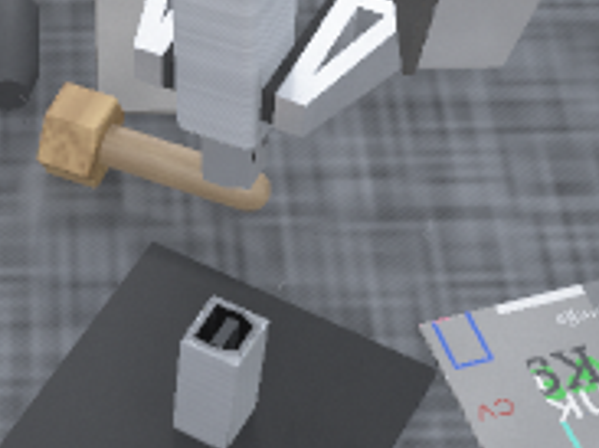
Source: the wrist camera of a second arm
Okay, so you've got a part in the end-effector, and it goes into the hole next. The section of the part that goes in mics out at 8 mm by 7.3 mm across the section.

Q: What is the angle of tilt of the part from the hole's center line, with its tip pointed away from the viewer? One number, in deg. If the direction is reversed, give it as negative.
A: -2
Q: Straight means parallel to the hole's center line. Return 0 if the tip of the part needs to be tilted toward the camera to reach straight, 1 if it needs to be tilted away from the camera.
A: 1
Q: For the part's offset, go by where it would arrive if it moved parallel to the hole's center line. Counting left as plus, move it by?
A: -1.4 mm
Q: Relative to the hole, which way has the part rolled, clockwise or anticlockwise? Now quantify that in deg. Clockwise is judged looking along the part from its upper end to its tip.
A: Anticlockwise, 1 deg
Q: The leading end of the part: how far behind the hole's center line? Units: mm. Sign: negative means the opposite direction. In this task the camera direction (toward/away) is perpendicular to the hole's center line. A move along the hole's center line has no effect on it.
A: -5.5
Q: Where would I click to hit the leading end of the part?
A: (236, 170)
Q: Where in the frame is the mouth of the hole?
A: (225, 329)
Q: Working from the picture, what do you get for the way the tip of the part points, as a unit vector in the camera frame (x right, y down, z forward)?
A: [0.11, 0.57, 0.82]
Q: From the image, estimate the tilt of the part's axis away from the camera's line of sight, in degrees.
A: 46 deg
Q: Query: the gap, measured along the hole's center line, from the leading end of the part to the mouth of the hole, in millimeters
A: 45.3 mm
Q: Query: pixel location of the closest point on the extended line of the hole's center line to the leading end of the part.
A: (248, 144)
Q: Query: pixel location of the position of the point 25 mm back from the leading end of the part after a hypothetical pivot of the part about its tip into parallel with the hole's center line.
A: (251, 43)
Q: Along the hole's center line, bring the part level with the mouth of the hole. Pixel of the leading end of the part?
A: (214, 353)
